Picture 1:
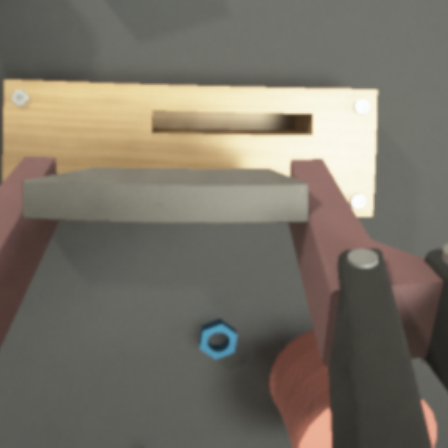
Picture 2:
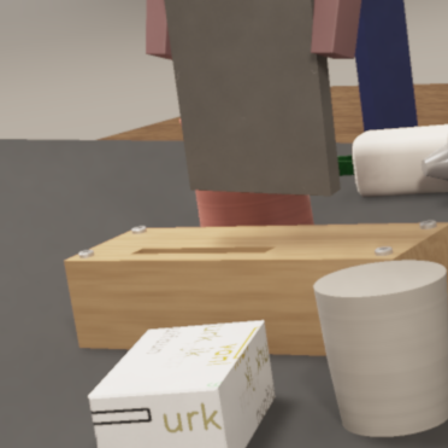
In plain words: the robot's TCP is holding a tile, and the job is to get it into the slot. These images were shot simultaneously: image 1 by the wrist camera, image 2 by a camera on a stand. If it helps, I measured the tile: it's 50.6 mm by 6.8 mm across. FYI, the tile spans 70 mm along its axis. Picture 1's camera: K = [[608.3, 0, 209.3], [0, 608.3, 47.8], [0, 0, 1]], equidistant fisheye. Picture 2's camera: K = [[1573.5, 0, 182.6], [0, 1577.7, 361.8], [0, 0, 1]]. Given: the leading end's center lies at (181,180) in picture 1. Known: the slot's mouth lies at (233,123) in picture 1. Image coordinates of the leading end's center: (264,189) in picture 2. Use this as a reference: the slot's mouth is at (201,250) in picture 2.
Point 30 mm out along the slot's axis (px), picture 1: (246,129)
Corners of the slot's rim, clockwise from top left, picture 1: (152,109), (313,113), (312,135), (151,133)
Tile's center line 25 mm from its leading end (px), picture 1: (176,186)
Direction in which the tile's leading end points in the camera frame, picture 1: [0.00, 0.16, 0.99]
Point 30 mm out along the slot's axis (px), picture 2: (187,157)
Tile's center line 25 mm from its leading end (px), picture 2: (254,112)
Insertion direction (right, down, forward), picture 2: [0.15, 0.95, 0.28]
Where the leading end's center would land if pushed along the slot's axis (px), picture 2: (270,236)
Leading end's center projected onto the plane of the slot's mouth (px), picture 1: (180,173)
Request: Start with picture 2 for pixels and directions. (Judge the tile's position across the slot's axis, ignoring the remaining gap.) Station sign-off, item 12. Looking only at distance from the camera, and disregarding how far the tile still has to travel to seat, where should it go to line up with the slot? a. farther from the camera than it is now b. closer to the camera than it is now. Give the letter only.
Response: b
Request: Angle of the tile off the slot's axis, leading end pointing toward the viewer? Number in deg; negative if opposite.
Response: -7
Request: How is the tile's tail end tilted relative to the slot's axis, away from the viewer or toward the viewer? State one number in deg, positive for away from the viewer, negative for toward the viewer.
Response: -7
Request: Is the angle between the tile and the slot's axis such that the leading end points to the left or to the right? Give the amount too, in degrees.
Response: Left, 1 deg
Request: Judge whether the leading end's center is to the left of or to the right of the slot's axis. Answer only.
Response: Right
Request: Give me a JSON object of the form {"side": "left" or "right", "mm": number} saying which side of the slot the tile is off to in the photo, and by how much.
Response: {"side": "right", "mm": 22.4}
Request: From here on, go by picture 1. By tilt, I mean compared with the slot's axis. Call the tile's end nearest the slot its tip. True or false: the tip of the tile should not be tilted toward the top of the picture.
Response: False
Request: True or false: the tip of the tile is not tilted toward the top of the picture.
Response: True
